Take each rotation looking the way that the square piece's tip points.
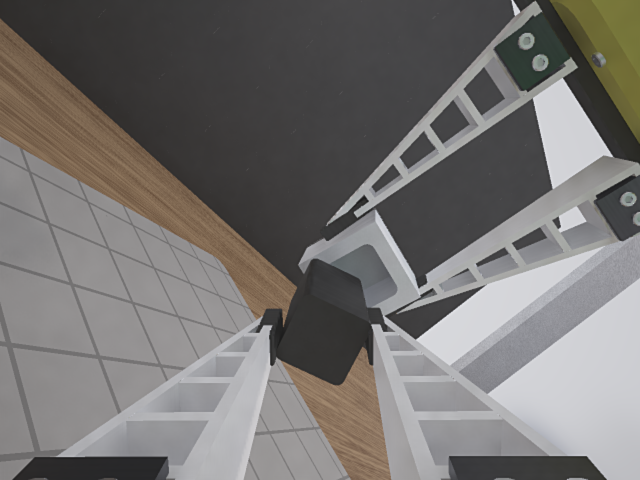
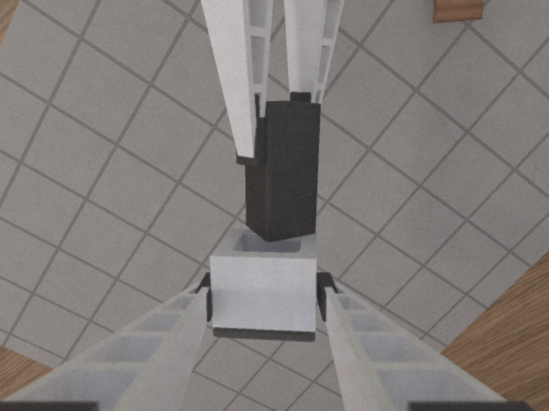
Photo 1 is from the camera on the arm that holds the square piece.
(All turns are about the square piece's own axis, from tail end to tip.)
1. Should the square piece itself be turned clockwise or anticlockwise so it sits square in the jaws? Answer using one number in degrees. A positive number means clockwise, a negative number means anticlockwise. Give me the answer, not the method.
-27
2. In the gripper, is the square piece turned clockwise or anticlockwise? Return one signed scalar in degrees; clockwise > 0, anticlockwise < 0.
27
